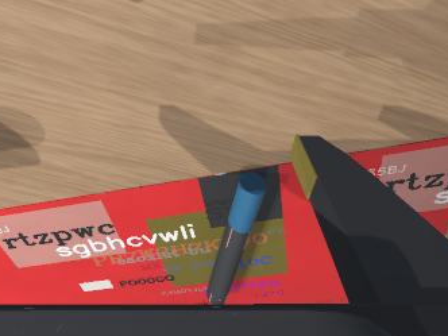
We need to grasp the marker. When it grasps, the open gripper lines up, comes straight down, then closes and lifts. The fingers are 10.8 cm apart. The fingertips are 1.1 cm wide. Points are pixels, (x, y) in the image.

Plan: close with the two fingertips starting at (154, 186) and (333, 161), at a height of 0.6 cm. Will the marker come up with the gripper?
No
